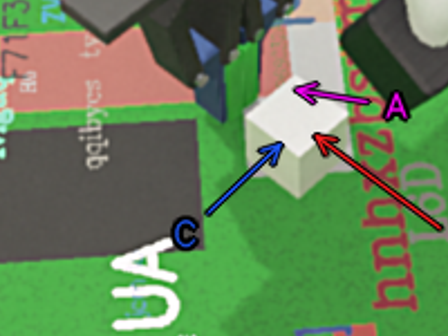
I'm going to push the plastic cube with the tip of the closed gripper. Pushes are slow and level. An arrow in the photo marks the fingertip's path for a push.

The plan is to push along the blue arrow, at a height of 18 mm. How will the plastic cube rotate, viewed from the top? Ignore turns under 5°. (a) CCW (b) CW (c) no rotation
c
